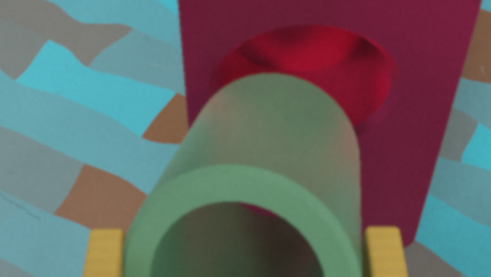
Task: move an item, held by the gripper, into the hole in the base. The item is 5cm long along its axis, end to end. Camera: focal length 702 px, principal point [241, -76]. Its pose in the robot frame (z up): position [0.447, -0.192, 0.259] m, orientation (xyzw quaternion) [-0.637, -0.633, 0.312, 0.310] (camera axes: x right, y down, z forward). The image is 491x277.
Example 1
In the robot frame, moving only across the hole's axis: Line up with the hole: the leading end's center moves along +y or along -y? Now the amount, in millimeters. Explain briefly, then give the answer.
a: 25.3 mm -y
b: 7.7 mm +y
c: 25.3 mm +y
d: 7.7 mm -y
Move right ≈ 8.0 mm, along [0.00, 1.00, 0.08]
Move farther from the camera ≈ -3.8 mm, along [0.00, 0.08, -1.00]
y: 8.0 × 1.0 + -3.8 × 0.08 = 7.7 mm
So: b
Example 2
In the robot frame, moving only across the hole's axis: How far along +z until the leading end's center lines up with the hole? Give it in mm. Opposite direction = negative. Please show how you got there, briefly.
Move right ≈ 8.0 mm, along [0.00, 1.00, 0.08]
Move farther from the camera ≈ -3.8 mm, along [0.00, 0.08, -1.00]
z: 8.0 × 0.08 + -3.8 × -1.0 = 4.4 mm
So: 4.4
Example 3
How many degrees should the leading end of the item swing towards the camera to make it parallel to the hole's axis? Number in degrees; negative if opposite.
34
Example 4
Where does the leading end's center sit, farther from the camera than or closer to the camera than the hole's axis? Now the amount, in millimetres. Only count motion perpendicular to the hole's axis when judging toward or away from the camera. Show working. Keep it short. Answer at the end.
Leading end at [273, 156], hole at [304, 92]
Gap along the axis ≈ 14.3 mm
Pushed straight in, it lands at [271, 104]
Its miss has a component of 10.3 px farther from the camera
Scale that way ≈ 2.71 px/mm
Offset = 10.3 / 2.71 = 3.8 mm
So: farther, 3.8 mm
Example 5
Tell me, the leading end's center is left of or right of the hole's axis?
left
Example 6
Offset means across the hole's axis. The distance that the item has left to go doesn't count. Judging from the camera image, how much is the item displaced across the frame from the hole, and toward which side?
8.0 mm toward the left
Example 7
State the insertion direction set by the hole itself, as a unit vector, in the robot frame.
[-1.00, 0.00, 0.00]
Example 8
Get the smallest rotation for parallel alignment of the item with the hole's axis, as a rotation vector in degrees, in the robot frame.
[0, 33, 10]
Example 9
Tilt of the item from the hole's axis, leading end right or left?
right
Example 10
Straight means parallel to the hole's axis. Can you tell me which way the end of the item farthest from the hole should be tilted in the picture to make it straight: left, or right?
Right
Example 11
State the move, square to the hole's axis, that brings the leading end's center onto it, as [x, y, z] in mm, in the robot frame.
[0.0, 7.7, 4.4]
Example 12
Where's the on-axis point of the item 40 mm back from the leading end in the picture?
[246, 253]
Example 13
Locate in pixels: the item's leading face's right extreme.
[359, 156]
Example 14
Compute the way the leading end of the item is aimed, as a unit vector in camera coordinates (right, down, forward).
[0.16, -0.07, 0.98]
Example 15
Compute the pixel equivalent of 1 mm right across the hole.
4.3
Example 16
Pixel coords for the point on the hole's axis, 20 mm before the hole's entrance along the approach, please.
[311, 168]
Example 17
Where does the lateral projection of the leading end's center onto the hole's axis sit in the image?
[309, 144]
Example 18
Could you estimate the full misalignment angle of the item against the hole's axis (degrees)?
35 deg
